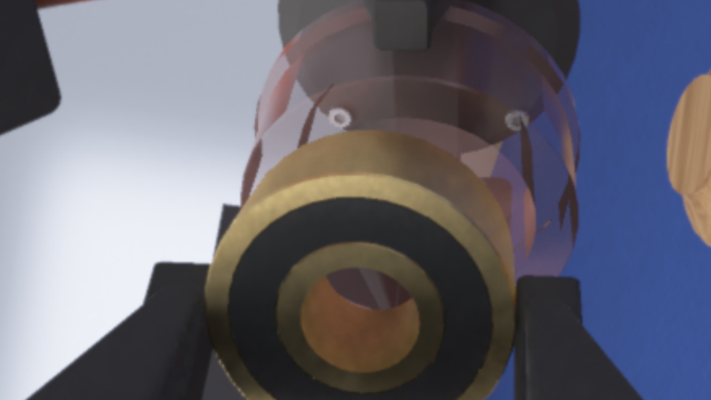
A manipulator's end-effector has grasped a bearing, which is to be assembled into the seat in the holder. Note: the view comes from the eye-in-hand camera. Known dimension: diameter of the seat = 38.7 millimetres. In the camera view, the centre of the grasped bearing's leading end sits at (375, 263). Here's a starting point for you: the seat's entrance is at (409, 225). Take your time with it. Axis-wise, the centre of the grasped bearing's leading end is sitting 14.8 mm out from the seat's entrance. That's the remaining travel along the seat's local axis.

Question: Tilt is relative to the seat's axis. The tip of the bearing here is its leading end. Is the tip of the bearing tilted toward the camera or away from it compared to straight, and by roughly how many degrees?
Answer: Away from the camera, 16°

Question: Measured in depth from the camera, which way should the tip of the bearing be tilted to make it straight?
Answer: Toward the camera

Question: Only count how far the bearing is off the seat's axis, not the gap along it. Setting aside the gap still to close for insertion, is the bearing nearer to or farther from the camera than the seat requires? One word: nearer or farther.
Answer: nearer

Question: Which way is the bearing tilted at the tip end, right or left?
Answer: Right

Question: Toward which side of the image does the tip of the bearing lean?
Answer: Right
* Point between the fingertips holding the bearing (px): (368, 285)
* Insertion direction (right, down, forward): [0.03, -0.66, 0.75]
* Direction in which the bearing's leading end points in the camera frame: [0.03, -0.41, 0.91]
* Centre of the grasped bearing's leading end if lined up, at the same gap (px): (401, 292)
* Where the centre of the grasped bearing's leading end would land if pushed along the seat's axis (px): (384, 197)
